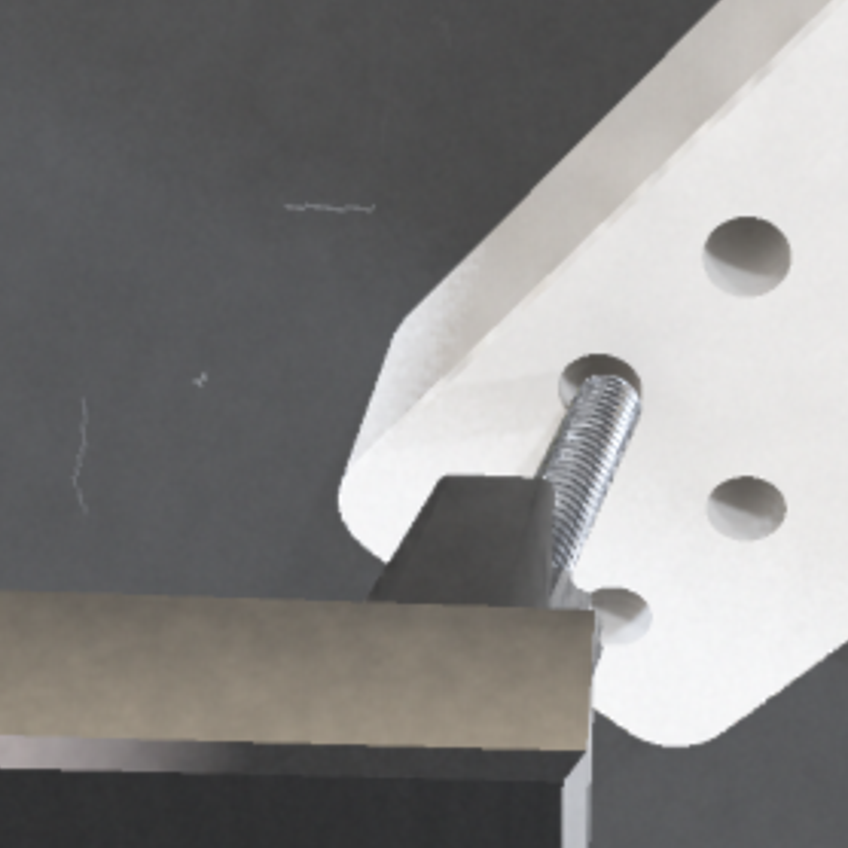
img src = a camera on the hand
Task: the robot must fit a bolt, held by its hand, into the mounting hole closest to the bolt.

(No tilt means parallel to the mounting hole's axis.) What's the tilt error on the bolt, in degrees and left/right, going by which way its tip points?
10° right
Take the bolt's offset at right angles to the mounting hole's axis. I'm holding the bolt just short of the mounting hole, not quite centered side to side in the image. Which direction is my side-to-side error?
Rightward.
